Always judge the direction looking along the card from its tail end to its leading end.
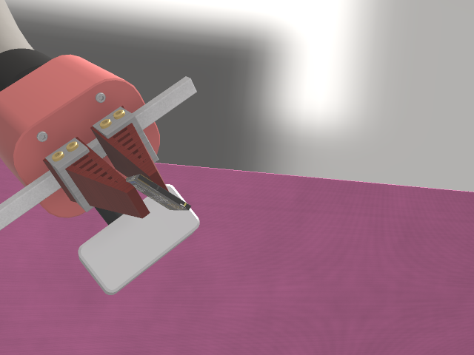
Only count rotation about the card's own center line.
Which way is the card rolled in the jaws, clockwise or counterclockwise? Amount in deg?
22.2 degrees clockwise

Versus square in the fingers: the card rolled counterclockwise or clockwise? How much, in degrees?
22.2 degrees clockwise
